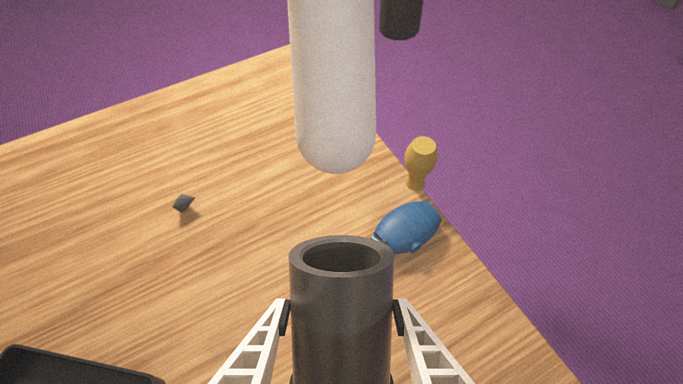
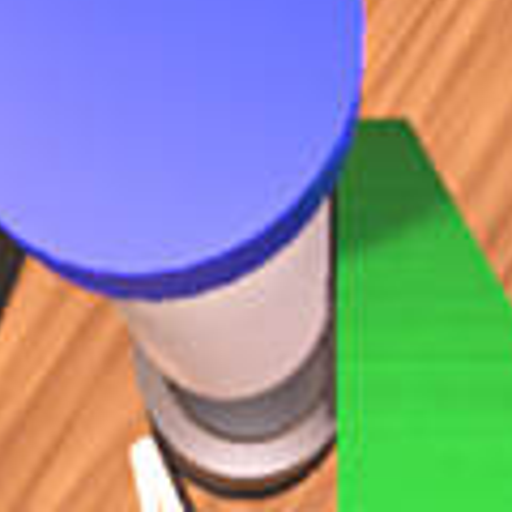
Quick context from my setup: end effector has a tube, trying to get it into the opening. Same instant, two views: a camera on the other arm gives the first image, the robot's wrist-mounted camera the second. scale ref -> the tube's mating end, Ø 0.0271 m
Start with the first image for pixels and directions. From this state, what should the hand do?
Tilt the tube's rear end 2 degrees to the right and 2 degrees nearer to the camera, pivoting on its tip. Shift the tube 1.4 mm to the right and 1.7 mm nearer to the camera. Then slide it straight in.
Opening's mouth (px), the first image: x=341, y=253
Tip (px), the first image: x=337, y=172
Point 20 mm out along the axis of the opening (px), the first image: x=341, y=199
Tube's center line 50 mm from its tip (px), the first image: x=331, y=17
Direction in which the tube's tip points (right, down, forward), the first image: [0.04, 0.98, 0.20]
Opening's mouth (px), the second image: x=251, y=328
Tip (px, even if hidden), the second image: x=237, y=294
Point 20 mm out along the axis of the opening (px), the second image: x=251, y=310
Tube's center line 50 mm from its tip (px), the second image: x=212, y=217
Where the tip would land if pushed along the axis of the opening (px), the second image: x=238, y=323
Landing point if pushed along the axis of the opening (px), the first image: x=337, y=251

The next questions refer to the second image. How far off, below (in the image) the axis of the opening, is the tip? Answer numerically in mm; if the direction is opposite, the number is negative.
-0.7

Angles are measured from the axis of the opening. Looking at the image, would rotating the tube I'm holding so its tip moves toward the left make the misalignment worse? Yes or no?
No

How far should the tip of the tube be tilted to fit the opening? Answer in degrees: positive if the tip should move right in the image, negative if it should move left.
-3°

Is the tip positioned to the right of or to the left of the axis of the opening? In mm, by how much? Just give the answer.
Left, 2.0 mm

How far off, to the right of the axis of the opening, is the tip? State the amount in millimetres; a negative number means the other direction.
-2.0
